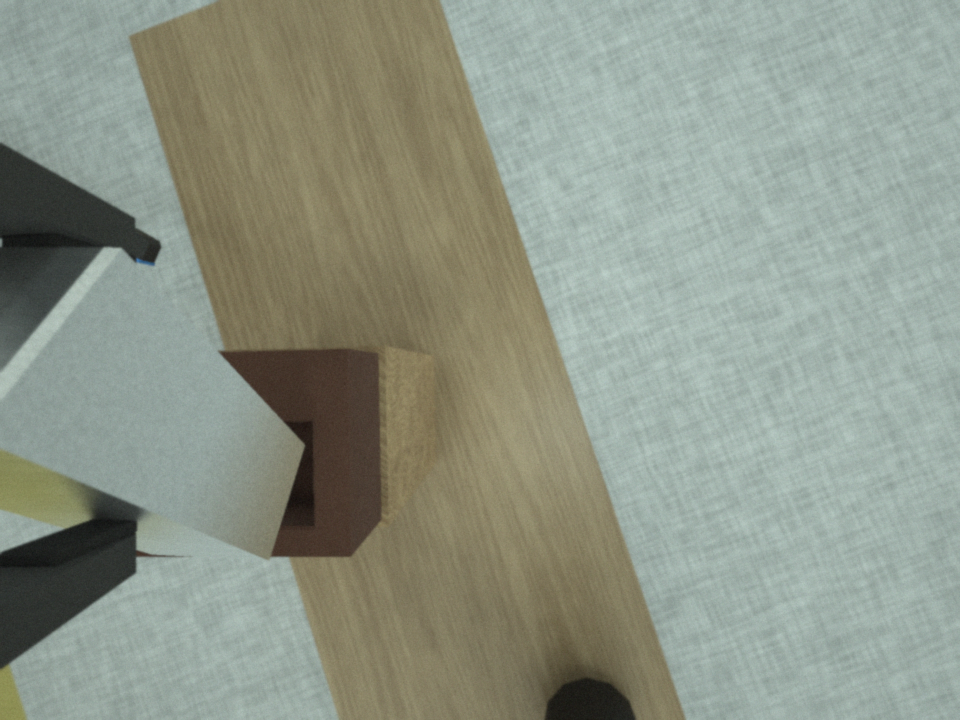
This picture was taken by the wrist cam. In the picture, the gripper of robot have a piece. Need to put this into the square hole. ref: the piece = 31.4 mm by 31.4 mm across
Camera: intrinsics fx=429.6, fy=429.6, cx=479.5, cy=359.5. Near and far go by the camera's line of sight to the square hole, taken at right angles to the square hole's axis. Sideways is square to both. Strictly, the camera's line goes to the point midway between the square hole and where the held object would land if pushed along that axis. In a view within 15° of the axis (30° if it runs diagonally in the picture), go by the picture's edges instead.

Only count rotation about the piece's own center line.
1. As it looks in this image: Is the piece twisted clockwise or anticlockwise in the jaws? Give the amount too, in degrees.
3° clockwise
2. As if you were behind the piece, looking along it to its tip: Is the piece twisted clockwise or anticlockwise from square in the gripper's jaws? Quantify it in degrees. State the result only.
3° clockwise
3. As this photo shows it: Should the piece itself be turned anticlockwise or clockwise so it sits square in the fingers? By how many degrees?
3° anticlockwise
